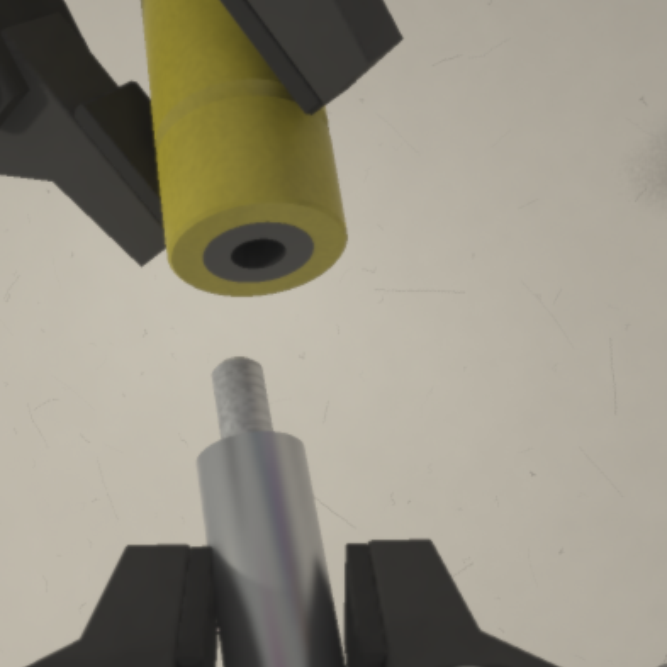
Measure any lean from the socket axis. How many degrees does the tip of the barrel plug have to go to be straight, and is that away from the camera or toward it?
7°, toward the camera
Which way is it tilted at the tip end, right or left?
left
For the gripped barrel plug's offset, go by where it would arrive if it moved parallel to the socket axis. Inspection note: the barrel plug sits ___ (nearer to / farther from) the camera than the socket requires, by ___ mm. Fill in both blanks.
Farther from, 6 mm
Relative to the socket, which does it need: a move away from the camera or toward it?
toward
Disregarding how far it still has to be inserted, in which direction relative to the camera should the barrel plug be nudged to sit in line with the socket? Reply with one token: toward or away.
toward
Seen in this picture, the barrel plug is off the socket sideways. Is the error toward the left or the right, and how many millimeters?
Toward the left, 4 mm
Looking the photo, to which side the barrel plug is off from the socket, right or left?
Left
